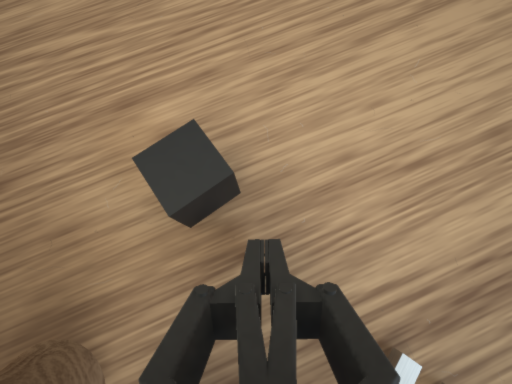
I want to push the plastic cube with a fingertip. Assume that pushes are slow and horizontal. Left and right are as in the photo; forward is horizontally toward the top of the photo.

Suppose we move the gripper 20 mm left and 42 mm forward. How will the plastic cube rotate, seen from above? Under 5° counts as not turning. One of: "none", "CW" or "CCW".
CCW
